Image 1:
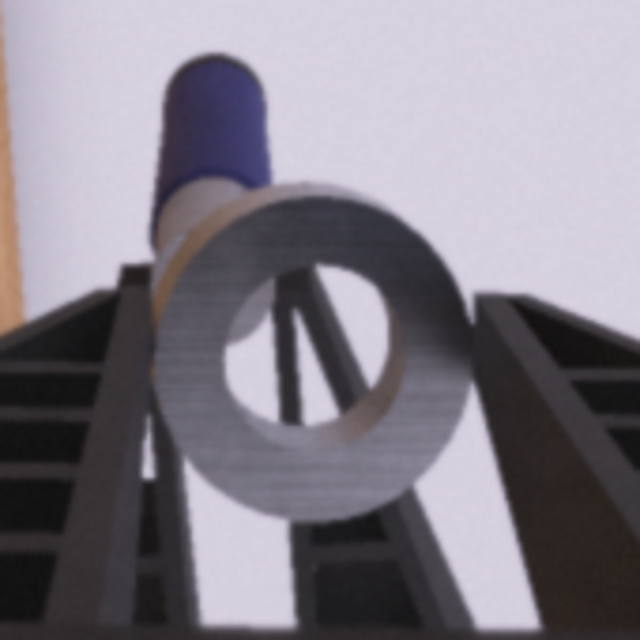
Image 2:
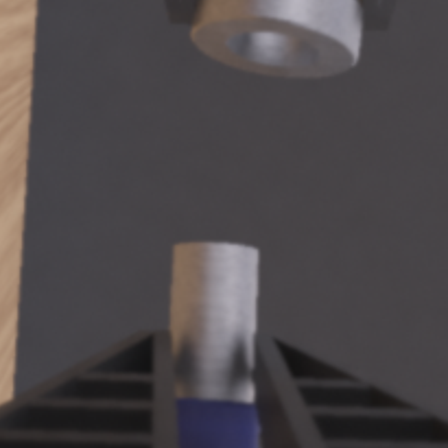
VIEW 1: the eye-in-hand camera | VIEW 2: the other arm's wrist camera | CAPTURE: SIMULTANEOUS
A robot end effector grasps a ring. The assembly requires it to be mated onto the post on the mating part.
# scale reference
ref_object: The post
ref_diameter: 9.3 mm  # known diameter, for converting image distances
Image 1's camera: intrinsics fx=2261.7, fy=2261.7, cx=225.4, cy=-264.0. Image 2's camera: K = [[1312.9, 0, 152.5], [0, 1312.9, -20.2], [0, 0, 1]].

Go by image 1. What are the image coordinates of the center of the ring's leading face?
(301, 336)
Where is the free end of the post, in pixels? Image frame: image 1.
(213, 286)
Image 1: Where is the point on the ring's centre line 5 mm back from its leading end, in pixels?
(313, 355)
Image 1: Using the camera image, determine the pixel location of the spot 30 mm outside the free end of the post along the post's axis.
(212, 418)
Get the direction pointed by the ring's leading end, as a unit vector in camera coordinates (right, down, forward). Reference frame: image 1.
[-0.11, 0.04, 0.99]
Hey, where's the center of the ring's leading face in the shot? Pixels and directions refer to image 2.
(273, 49)
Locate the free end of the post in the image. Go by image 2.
(215, 248)
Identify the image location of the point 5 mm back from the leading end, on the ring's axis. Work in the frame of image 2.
(279, 11)
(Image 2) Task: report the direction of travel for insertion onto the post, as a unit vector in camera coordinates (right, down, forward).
[-0.06, 0.94, -0.32]
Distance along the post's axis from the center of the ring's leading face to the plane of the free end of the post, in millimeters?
24 mm
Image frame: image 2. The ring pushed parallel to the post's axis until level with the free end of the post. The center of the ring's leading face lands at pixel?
(267, 255)
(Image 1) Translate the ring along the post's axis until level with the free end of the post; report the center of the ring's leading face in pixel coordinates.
(289, 242)
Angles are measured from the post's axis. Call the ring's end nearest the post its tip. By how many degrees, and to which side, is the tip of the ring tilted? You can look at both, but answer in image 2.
6.3° to the left
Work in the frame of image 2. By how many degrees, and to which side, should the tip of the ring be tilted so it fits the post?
6.3° to the right
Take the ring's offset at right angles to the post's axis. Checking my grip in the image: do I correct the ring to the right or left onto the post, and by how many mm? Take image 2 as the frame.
Left, 6 mm
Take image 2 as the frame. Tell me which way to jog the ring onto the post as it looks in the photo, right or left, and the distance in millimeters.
Left, 6 millimeters
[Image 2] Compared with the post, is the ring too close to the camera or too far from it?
Too far
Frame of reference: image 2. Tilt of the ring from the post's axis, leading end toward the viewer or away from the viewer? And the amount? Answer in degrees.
3.5° toward
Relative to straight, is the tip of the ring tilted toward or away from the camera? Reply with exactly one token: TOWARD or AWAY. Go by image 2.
TOWARD
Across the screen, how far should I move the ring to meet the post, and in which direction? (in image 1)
6 mm to the left
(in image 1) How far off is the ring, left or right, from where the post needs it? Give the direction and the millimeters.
6 mm right
